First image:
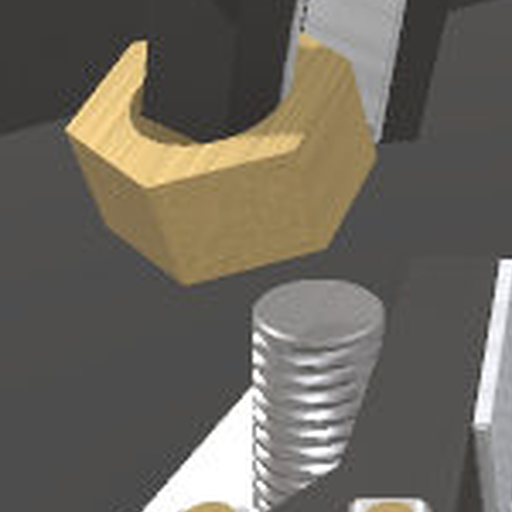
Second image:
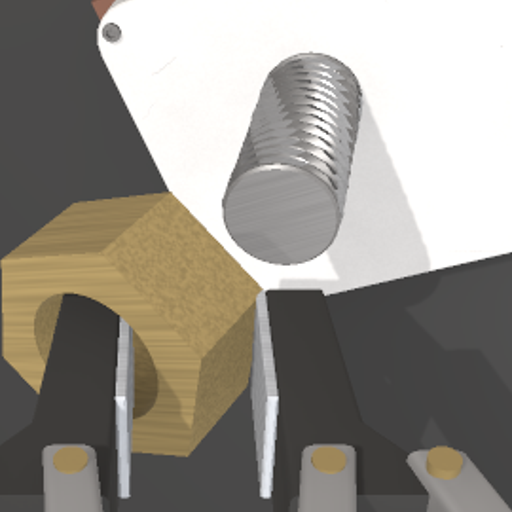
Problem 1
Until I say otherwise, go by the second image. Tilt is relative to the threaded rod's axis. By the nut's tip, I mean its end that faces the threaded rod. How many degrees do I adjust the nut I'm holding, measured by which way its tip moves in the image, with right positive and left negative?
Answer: -19°
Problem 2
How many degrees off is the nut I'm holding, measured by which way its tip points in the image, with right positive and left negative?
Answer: 19°
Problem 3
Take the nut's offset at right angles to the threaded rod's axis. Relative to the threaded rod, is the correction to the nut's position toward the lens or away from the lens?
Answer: Toward the lens
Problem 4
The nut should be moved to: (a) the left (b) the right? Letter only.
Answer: b
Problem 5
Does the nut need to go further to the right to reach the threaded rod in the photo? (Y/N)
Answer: Y
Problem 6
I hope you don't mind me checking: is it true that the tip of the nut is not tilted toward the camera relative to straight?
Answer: No
